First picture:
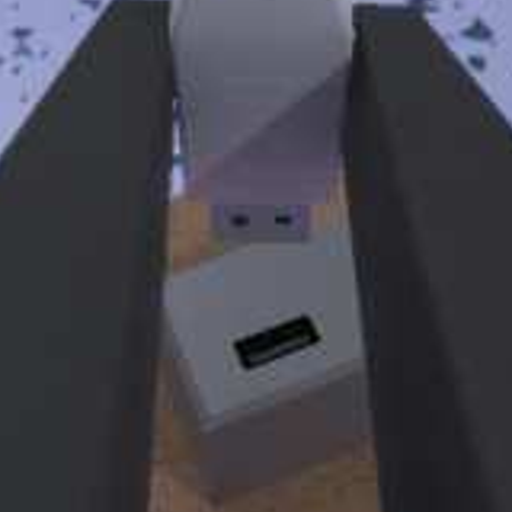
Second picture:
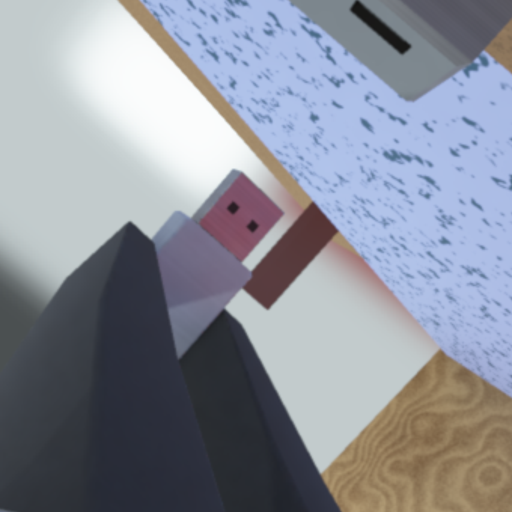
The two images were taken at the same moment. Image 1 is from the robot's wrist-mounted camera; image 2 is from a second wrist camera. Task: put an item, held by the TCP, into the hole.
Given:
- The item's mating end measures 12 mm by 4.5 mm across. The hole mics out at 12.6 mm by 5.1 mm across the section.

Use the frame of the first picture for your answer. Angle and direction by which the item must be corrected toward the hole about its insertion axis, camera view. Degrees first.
23° counterclockwise

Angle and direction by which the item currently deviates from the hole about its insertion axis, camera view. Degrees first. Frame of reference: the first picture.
23° clockwise

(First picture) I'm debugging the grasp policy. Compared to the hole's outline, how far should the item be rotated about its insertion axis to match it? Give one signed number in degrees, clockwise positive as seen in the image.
-23°

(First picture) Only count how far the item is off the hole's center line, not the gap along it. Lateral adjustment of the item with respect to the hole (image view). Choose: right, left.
Right

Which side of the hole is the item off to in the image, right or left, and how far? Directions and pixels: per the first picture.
Left, 2.3 mm

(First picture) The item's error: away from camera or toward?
Toward the camera.
